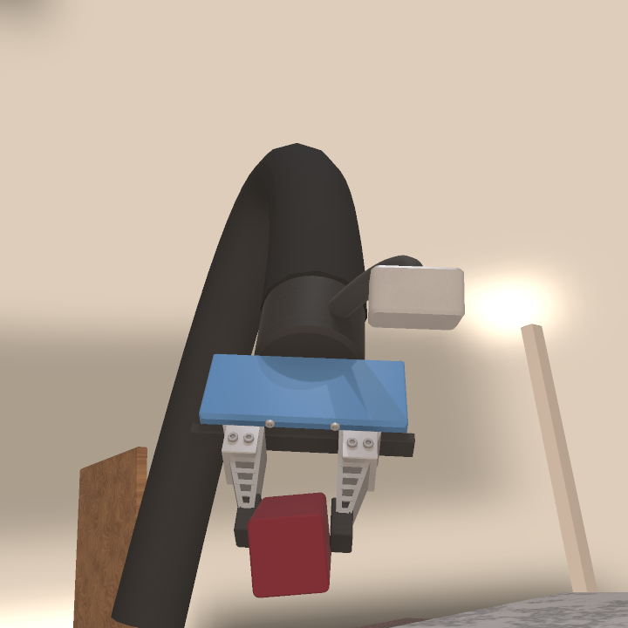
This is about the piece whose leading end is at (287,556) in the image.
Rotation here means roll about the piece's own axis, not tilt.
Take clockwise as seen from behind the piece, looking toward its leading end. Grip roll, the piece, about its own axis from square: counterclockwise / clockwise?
clockwise
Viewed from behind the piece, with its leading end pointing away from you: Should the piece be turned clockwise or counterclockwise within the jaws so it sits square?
counterclockwise
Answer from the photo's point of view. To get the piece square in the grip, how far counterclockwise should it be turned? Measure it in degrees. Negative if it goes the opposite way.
-8
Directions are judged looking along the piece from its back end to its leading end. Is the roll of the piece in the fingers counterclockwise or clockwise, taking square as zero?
clockwise
